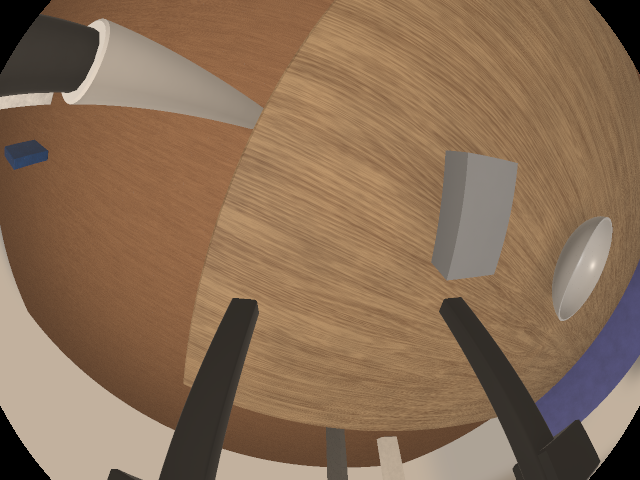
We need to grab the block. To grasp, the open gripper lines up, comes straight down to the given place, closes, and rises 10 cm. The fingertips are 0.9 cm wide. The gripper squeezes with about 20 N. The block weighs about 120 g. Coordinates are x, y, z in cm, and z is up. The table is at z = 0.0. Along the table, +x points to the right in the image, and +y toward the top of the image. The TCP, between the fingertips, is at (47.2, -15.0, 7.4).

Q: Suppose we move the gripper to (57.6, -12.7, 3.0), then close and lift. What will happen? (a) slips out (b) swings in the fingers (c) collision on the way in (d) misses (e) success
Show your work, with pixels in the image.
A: Open fingertips: (442, 225) and (522, 231)
Their height above the table: 3.0 cm
Way in: clear.
Between the pads: nothing. They close 0.2 cm short of it.
Answer: d

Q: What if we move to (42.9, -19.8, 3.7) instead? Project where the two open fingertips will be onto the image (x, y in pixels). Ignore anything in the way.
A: (222, 320) and (341, 327)

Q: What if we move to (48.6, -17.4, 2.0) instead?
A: (299, 284) and (416, 284)

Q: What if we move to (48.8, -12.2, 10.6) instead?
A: (274, 304) and (527, 290)
